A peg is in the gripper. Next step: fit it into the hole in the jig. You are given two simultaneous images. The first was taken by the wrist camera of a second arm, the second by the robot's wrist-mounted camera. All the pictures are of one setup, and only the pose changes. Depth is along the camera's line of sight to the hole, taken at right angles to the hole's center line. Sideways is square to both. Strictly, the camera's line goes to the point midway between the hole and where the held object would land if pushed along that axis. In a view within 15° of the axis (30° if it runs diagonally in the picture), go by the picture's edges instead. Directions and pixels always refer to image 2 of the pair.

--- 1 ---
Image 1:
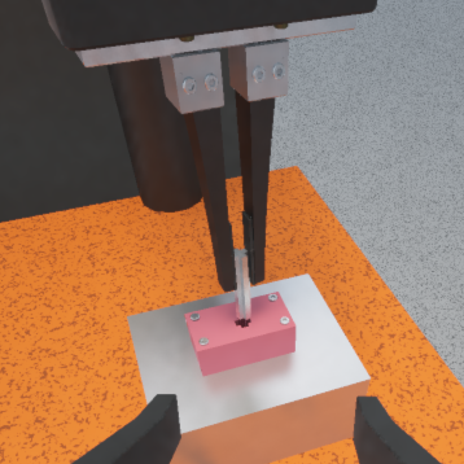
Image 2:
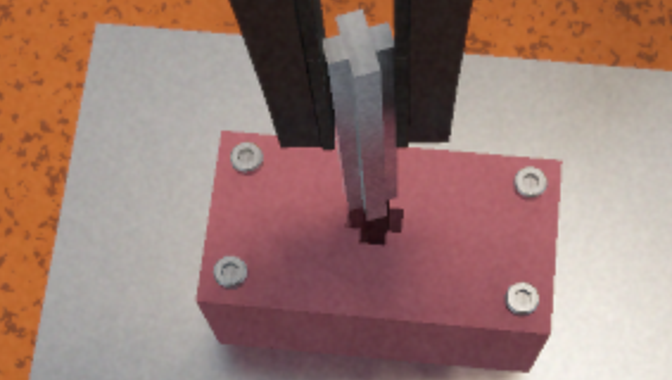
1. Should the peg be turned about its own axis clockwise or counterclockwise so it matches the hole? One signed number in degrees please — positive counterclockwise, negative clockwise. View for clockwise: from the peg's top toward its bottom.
-21

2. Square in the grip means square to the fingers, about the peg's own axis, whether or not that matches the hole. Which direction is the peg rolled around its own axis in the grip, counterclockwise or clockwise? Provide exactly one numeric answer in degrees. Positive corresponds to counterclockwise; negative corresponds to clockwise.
14

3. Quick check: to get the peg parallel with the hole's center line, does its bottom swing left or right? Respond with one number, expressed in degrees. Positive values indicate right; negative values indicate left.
-1

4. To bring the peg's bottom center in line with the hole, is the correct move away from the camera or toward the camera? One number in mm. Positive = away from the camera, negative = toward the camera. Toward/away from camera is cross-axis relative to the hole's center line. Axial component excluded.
-1.2

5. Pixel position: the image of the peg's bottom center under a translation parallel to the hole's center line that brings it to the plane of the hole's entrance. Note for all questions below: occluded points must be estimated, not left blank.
(370, 211)

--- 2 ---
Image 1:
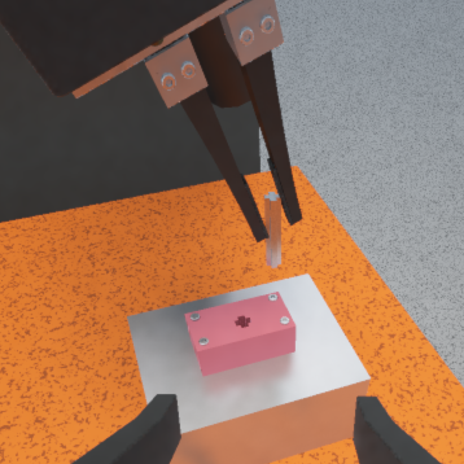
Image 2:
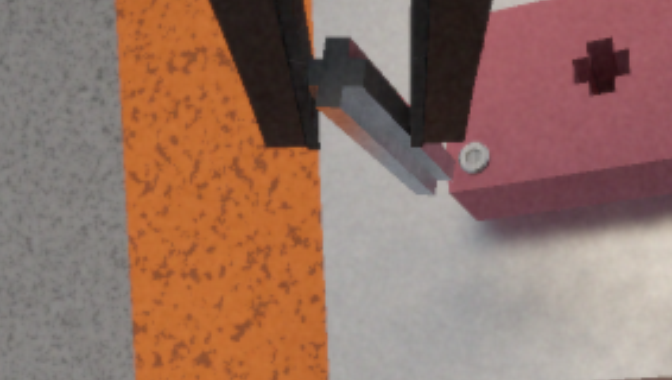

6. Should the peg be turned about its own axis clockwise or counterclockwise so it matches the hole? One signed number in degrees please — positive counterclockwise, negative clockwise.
12

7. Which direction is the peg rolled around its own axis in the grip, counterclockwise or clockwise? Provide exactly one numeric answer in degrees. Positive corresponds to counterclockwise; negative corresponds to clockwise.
-11

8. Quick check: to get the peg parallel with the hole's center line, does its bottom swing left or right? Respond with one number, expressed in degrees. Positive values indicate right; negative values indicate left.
0

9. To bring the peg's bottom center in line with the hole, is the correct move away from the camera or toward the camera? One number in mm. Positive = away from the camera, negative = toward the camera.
6.9

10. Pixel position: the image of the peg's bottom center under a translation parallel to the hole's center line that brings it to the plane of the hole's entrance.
(460, 200)

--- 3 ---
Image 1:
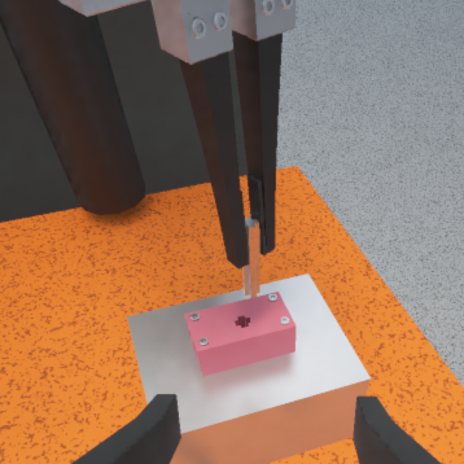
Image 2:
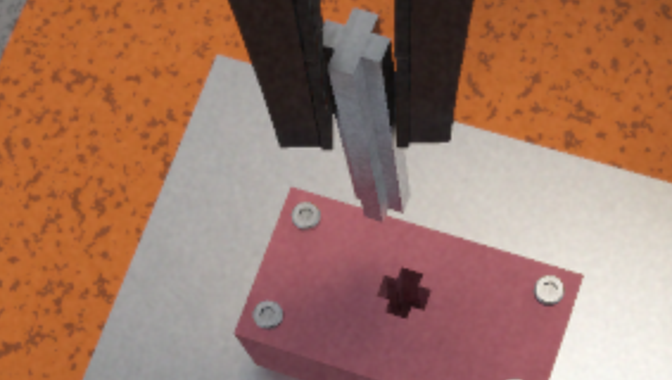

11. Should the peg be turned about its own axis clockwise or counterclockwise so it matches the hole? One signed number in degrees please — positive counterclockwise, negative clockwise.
2

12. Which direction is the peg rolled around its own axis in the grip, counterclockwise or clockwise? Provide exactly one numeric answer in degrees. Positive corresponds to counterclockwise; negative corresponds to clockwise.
-22

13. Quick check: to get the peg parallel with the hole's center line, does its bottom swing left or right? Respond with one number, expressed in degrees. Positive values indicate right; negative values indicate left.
-2

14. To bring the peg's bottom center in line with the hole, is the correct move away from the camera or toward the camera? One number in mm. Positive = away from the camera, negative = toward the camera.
-7.7

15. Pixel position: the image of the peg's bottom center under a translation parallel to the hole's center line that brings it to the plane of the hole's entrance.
(390, 257)

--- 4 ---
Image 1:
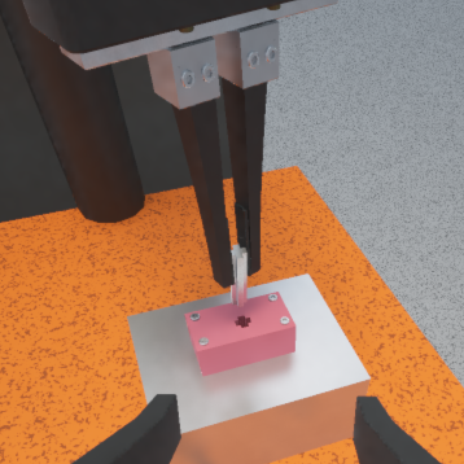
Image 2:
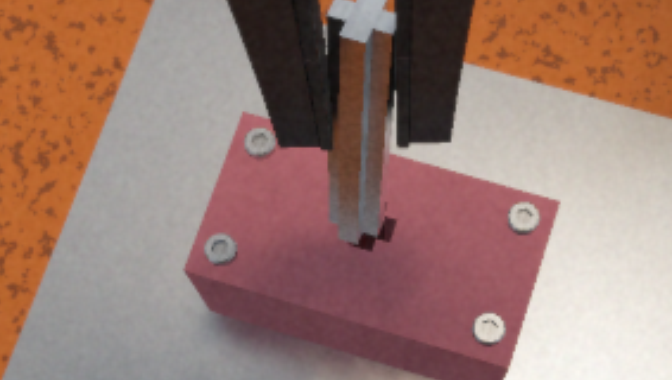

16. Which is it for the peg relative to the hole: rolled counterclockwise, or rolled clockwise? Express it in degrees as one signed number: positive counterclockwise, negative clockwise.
-1

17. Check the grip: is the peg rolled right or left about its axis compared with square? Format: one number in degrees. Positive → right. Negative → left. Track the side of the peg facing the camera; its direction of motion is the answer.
-20

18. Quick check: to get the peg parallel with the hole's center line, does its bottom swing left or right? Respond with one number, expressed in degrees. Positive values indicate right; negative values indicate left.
5

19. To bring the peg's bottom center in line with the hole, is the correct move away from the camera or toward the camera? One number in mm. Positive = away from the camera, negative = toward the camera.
4.6

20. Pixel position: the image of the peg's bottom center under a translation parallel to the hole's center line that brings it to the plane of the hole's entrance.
(359, 248)

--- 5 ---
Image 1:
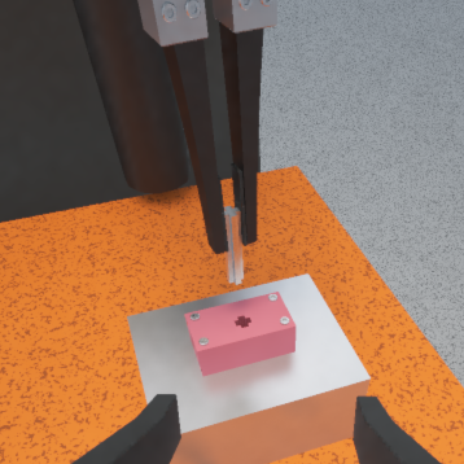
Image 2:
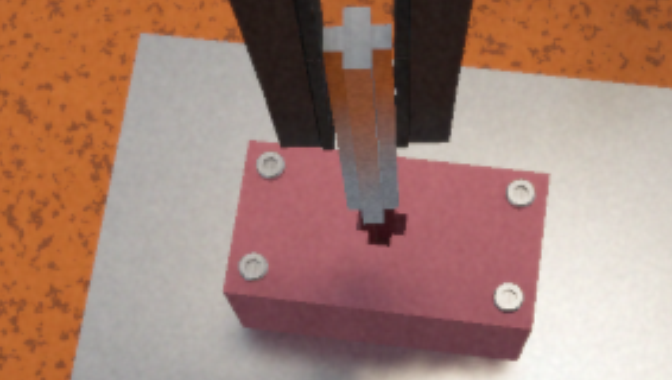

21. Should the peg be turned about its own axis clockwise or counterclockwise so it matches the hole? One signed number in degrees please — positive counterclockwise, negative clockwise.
-9

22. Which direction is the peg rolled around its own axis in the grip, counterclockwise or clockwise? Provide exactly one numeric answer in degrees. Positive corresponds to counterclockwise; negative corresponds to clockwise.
0

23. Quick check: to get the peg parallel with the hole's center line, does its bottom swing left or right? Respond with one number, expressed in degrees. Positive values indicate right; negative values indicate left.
-1

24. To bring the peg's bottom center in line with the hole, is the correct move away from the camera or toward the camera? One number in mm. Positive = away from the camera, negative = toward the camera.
7.5

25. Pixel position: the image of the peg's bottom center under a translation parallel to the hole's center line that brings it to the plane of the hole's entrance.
(377, 258)

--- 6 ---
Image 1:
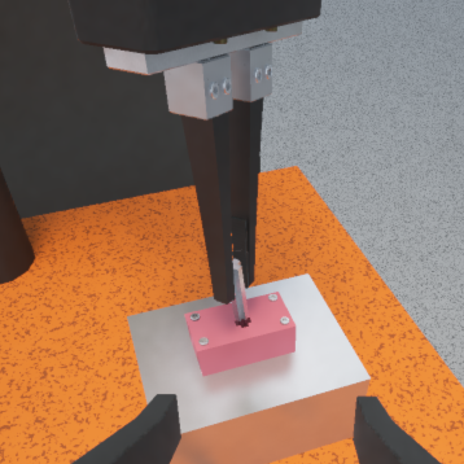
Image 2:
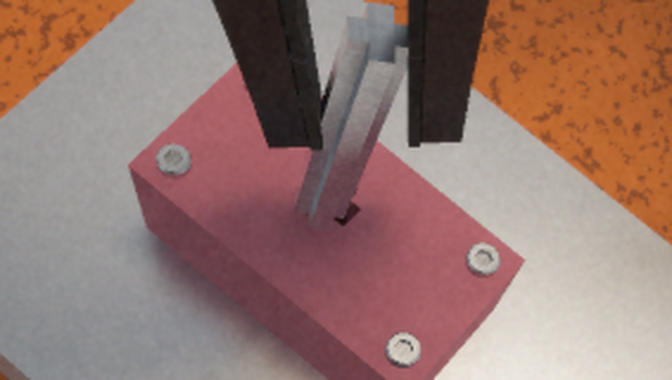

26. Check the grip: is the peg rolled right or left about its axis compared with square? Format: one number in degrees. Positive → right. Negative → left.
1

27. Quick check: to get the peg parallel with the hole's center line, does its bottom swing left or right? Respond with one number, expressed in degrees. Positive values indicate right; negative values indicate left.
8

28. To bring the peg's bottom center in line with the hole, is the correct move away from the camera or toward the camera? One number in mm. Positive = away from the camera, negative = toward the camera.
2.6

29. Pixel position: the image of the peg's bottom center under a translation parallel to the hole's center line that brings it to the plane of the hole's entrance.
(318, 212)
